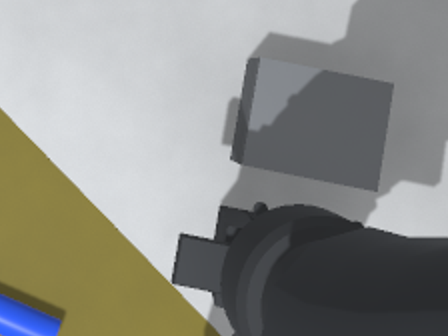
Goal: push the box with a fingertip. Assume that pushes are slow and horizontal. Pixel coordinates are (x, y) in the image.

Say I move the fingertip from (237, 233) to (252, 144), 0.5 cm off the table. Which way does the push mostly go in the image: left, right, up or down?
up

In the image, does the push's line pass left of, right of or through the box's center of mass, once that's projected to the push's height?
Left of it

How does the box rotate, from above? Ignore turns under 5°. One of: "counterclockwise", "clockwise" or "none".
clockwise
